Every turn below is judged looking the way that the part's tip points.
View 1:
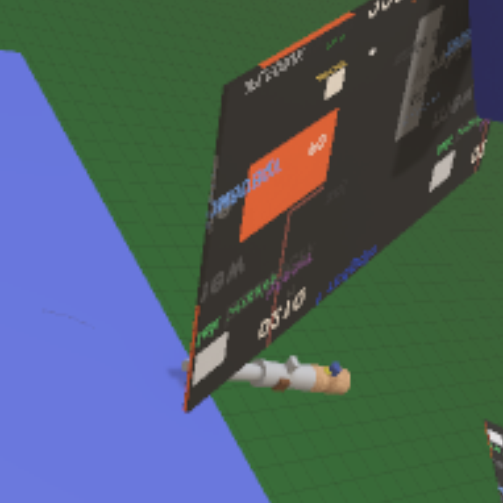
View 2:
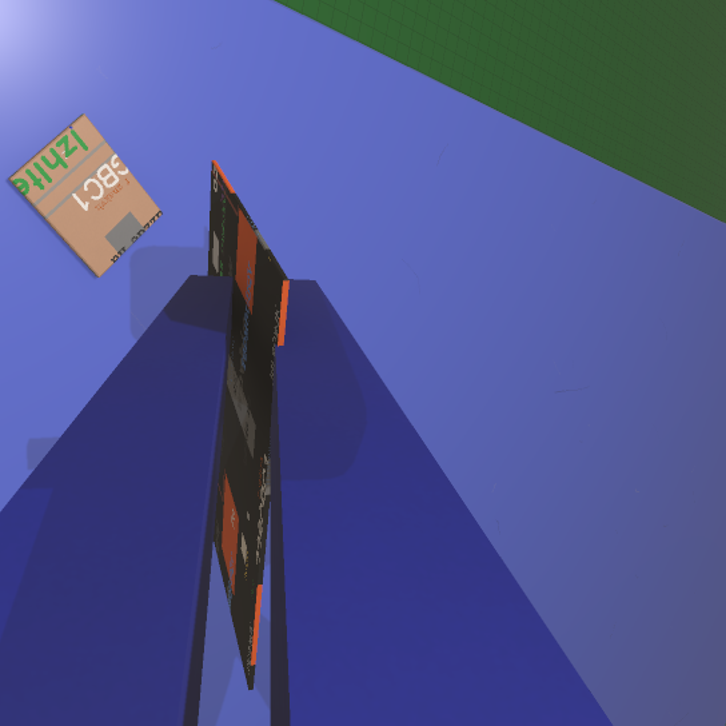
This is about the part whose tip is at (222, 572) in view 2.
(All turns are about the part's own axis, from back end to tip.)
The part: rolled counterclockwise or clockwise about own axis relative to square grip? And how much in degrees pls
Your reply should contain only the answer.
counterclockwise, 14°
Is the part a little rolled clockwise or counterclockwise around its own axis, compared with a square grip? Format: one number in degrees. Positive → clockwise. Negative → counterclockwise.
-14
